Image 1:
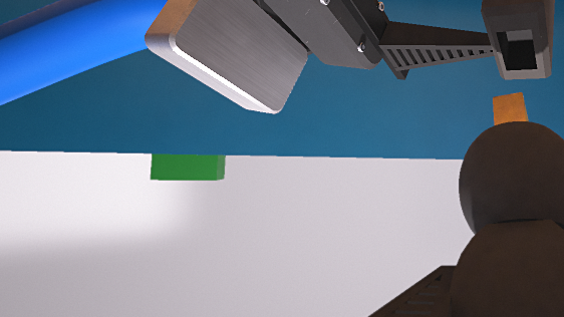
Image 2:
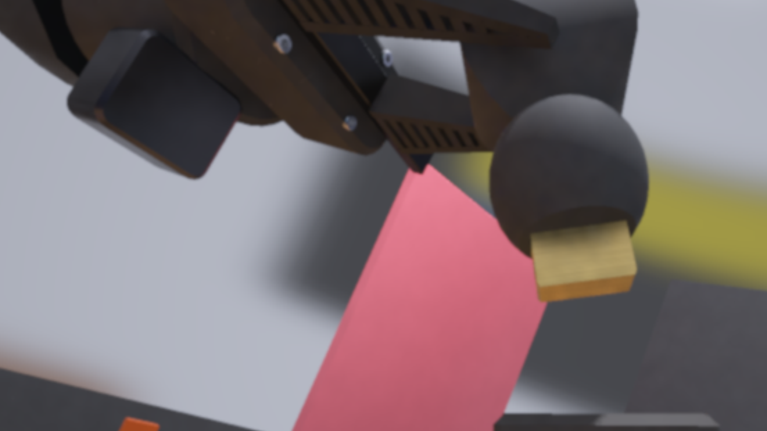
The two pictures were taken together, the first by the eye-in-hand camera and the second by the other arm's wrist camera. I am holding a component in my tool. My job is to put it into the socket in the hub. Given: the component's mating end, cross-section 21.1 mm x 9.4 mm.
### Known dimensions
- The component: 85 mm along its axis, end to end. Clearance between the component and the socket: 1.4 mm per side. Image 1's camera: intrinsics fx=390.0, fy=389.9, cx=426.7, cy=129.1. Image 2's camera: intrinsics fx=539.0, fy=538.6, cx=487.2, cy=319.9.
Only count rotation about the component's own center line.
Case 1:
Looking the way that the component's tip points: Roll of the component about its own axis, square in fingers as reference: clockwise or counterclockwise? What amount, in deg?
13° counterclockwise
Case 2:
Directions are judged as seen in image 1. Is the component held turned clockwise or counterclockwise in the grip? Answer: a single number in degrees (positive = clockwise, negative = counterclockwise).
-13
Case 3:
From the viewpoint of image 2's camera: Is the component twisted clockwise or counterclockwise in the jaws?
Clockwise
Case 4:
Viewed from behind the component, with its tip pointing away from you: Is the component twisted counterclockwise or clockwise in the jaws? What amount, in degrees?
13° counterclockwise
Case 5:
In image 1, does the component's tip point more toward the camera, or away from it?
Away
